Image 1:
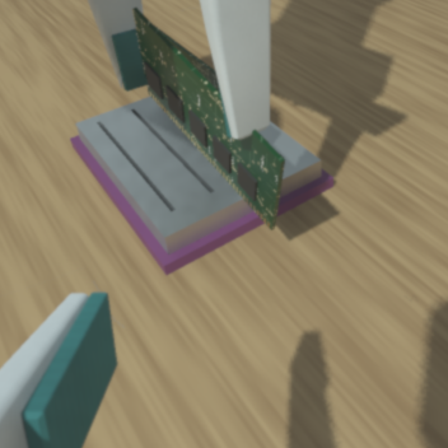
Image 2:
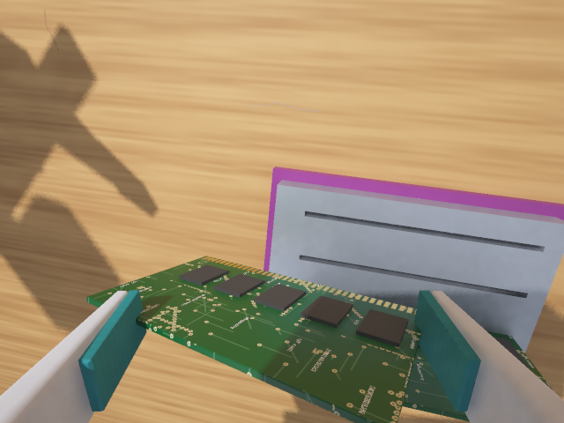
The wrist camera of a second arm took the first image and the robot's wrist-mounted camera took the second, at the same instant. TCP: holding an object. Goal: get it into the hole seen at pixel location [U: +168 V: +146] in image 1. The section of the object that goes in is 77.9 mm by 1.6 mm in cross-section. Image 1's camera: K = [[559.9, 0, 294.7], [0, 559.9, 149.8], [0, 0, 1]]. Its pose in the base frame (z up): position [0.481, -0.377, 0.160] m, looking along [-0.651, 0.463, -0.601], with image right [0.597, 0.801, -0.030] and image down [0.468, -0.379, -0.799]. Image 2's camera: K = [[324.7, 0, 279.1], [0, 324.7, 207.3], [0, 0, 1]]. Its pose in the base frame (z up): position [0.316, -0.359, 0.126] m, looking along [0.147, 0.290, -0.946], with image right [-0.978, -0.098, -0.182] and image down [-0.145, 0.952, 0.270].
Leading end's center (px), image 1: (207, 157)
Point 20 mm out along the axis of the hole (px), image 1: (160, 108)
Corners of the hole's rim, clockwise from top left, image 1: (131, 111), (135, 109), (212, 189), (208, 191)
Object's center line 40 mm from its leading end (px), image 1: (203, 90)
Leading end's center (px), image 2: (297, 280)
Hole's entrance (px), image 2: (407, 275)
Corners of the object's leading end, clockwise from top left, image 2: (210, 256), (419, 309), (419, 315), (210, 260)
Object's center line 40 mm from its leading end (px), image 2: (216, 335)
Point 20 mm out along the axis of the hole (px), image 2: (420, 306)
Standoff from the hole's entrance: 16.2 mm
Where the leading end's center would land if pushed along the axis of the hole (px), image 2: (302, 260)
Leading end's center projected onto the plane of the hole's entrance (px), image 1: (212, 189)
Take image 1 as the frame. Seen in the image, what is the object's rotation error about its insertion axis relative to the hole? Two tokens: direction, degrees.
anticlockwise 5
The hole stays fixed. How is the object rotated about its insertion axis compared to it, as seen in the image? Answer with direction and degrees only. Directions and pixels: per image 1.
counterclockwise 5 degrees
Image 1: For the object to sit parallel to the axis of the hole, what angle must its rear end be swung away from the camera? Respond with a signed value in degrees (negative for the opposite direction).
+21
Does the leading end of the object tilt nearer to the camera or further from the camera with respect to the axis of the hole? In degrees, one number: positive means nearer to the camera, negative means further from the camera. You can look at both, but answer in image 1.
-21
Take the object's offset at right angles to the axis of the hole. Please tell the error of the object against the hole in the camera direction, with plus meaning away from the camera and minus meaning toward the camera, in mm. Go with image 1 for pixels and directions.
-34.6 mm
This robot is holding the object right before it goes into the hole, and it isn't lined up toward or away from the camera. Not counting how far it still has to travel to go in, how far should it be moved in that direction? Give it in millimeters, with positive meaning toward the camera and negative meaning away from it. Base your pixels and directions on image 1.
-34.6 mm
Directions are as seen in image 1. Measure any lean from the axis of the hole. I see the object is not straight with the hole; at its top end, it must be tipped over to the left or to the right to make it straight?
It must be tipped to the left.
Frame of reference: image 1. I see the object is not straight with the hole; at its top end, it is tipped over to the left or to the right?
It is tipped to the right.
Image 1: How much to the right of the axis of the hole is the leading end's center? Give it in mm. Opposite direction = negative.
+14.8
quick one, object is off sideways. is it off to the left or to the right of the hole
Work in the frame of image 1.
to the right
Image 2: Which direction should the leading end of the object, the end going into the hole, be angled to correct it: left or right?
left
